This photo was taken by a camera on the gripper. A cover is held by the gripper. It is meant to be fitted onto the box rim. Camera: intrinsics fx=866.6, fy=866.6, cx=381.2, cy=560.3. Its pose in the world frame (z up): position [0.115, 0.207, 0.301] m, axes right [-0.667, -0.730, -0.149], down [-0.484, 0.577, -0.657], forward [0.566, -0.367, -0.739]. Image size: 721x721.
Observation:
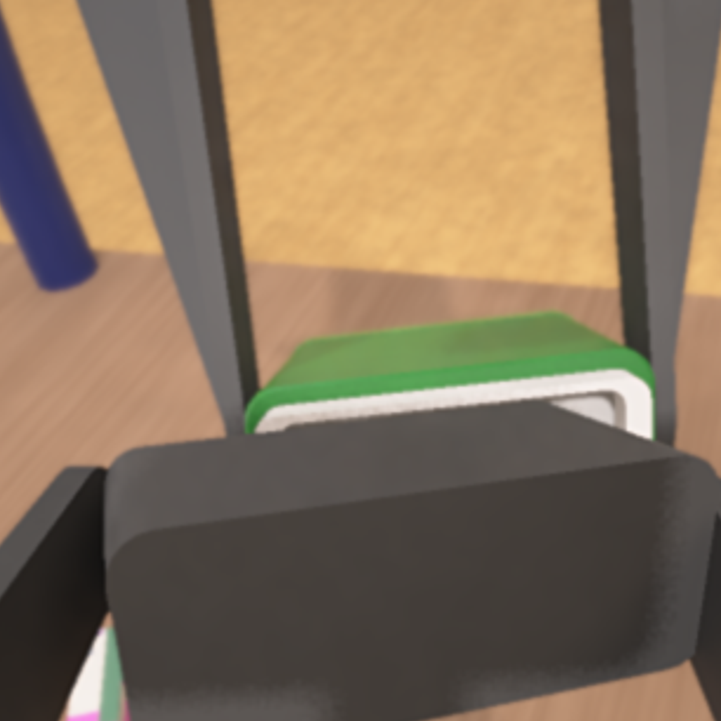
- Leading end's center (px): x=354, y=512
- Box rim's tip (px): x=454, y=467
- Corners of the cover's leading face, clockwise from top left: x=98, y=450, x=566, y=396, x=562, y=562, x=130, y=635
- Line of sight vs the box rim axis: 15°
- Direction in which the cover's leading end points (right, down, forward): [-0.29, -0.33, 0.90]
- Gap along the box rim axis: 16.7 mm
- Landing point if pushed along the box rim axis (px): x=360, y=478
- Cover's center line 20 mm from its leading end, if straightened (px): x=345, y=568

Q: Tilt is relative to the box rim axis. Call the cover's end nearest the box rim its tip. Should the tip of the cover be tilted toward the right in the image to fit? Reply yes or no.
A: yes

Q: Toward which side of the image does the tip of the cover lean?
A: Left

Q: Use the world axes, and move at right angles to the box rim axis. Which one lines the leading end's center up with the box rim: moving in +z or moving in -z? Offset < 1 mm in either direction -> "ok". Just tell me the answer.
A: ok

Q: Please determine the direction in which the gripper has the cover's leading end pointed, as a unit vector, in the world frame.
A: [0.86, -0.31, -0.40]

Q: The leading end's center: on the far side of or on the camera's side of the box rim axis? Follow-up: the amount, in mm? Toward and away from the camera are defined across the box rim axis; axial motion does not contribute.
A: 1.3 mm to the far side

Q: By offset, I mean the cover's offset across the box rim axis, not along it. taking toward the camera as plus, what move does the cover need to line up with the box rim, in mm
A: +1.3 mm

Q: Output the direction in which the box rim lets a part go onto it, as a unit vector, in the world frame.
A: [0.69, -0.57, -0.46]

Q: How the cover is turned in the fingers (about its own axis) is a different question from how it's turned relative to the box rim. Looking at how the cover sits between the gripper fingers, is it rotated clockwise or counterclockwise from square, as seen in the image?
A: Counterclockwise

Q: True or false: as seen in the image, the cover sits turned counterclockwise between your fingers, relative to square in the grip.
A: True

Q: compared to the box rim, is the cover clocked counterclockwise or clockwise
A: clockwise

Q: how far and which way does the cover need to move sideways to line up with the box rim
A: 13.9 mm right
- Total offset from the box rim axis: 14.0 mm
